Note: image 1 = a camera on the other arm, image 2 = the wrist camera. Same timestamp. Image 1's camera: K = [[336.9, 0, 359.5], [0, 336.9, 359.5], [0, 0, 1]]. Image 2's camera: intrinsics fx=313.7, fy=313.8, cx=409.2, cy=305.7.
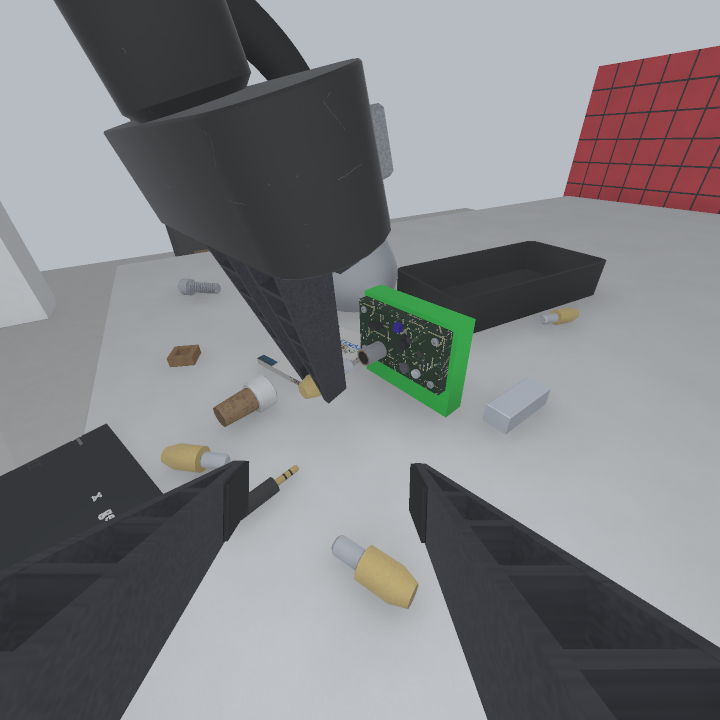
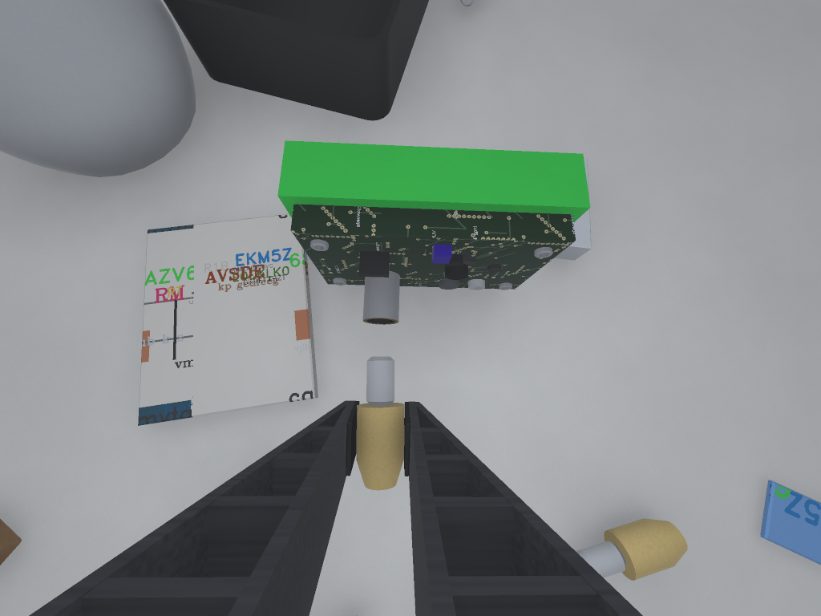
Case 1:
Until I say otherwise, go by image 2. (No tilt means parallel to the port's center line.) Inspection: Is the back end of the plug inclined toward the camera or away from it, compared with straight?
The back end is inclined 2.7° away from the camera.
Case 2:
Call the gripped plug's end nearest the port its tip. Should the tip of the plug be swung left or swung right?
It should be swung right.
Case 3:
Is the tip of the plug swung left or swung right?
It's swung left.
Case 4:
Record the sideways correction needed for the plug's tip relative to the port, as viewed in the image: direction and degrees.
Right, 2.2°
